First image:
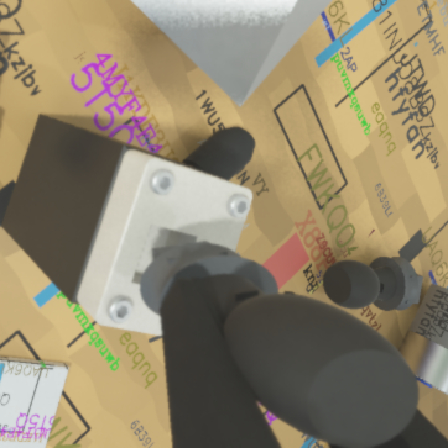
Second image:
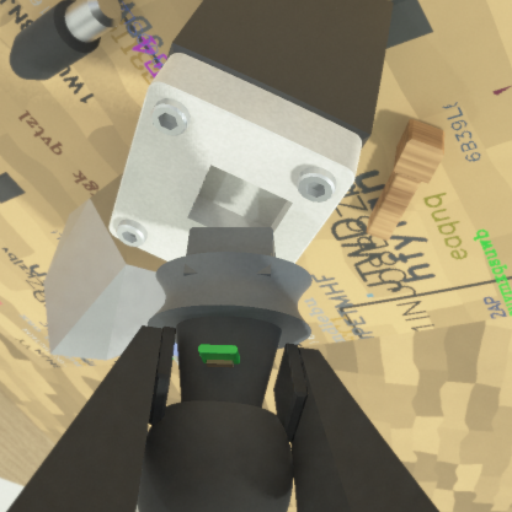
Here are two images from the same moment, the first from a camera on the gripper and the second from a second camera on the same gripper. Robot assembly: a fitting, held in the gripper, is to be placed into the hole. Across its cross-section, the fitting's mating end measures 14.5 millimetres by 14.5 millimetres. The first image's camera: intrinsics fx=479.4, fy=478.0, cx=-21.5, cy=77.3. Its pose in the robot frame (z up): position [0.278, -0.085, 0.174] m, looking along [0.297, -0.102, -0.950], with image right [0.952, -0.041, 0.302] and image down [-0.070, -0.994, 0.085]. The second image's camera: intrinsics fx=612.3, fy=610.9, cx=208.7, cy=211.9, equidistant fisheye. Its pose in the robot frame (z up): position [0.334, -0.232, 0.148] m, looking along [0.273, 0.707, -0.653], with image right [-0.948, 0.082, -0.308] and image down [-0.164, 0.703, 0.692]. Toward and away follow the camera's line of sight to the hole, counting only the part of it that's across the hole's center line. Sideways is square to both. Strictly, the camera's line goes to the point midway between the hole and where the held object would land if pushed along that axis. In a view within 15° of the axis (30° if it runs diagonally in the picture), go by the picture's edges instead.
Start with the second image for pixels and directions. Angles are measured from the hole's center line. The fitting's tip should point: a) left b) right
b
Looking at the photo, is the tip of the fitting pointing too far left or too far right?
It's pointing too far left.
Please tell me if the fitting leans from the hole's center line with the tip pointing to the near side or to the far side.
near side
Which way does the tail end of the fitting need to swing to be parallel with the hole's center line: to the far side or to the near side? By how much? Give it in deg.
5 degrees to the near side
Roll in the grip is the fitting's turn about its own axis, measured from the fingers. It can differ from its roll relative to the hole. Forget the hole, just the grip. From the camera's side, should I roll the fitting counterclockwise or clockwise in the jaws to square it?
clockwise
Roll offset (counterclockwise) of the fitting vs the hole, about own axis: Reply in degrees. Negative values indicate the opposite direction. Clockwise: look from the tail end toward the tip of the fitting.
24
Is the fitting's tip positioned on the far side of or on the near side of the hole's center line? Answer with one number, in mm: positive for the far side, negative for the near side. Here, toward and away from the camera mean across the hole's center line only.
0.3
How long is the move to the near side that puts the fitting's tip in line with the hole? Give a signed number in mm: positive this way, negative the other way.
0.3
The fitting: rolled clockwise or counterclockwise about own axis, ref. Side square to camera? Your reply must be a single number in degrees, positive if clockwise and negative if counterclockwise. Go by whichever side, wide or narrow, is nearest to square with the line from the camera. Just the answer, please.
-9
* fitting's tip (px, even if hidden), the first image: (181, 272)
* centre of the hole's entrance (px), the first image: (165, 259)
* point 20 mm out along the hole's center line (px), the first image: (222, 297)
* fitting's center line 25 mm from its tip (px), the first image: (245, 316)
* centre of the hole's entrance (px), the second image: (237, 210)
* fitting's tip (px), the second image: (235, 248)
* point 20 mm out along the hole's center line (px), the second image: (204, 291)
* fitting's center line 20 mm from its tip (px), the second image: (226, 349)
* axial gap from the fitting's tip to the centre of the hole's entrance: 8.6 mm
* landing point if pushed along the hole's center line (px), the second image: (248, 215)
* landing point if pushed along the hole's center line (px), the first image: (158, 257)
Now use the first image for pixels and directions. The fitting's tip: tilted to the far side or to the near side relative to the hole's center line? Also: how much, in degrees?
14 degrees to the far side
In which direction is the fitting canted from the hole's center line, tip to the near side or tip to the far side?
far side
